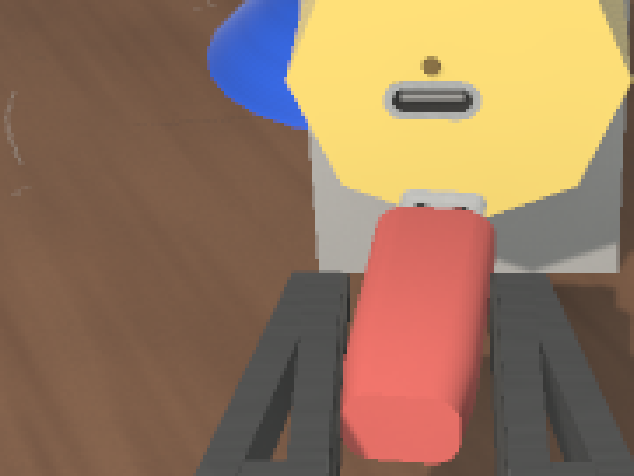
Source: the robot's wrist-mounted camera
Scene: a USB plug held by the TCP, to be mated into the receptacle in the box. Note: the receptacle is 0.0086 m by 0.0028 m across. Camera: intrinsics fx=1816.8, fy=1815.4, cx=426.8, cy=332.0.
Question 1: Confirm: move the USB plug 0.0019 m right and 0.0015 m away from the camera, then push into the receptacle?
Not yet. That move goes the wrong way. Tilt the USB plug's back end 4° right, pivoting on its tip. Shift the USB plug 0.0019 m left and 0.0015 m away from the camera. Then slide it straight in.
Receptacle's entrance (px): x=432, y=100
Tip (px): x=443, y=200
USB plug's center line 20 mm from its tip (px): x=420, y=323
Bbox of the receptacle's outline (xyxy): [392, 88, 472, 112]
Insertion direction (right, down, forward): [0.04, -0.59, 0.80]
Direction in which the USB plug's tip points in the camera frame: [0.11, -0.59, 0.80]
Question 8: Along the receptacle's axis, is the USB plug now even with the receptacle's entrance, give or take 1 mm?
No
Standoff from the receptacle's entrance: 0.0220 m
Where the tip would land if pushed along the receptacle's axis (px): x=451, y=89
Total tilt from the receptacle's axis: 4°
